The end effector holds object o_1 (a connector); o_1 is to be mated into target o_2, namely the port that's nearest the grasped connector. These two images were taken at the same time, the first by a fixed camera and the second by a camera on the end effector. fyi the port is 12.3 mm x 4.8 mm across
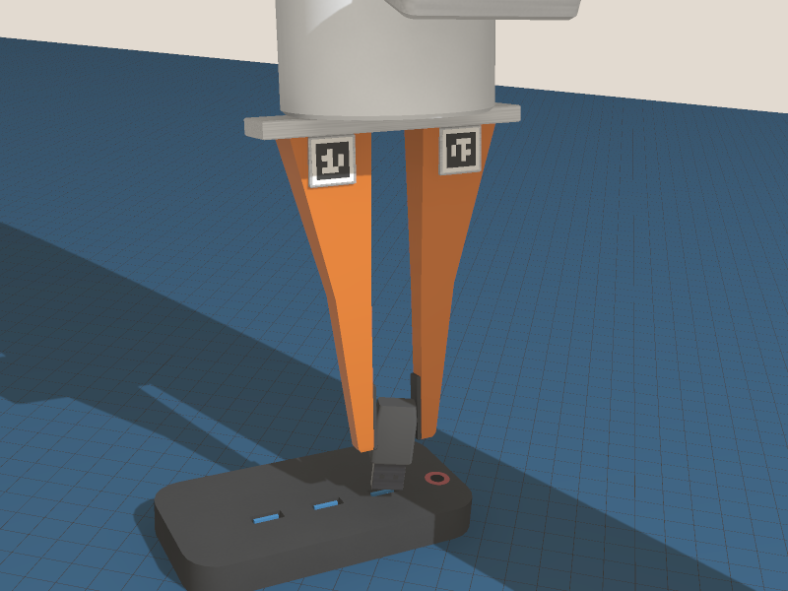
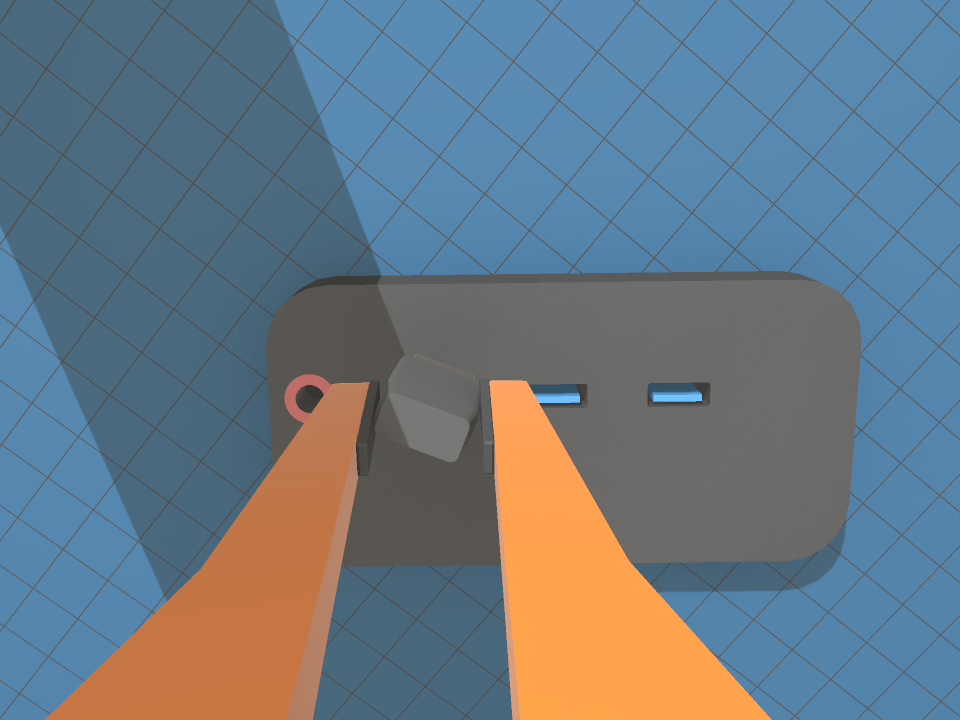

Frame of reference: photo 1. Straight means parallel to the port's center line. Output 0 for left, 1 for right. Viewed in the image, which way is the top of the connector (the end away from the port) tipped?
1

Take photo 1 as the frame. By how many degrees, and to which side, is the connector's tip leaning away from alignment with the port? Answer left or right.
3 degrees, left

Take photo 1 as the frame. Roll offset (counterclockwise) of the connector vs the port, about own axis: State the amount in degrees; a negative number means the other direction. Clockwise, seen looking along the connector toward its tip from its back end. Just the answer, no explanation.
-21

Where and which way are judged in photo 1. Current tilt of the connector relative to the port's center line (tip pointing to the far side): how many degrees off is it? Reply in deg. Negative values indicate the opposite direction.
-1

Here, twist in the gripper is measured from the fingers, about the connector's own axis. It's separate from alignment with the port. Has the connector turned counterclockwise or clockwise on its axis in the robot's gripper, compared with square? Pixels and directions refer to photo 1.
clockwise

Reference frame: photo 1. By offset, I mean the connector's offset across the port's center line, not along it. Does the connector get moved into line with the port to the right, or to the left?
left

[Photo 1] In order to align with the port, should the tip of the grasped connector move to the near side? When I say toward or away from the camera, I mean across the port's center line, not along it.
no

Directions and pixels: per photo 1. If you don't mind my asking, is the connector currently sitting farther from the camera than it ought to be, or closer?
closer
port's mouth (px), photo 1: (383, 490)
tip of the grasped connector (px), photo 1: (386, 486)
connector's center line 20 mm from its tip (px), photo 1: (392, 440)
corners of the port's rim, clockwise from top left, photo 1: (366, 490), (394, 484), (400, 490), (372, 496)
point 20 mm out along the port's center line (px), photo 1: (386, 445)
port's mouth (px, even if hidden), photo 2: (433, 397)
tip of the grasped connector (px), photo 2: (442, 374)
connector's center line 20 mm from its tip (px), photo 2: (432, 401)
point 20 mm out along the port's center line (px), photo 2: (428, 426)
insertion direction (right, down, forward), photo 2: [-0.01, -0.22, 0.98]
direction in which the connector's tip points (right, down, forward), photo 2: [0.05, -0.21, 0.98]
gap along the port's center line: 5.5 mm
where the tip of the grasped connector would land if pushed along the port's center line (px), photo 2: (443, 368)
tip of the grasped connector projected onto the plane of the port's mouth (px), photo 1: (385, 499)
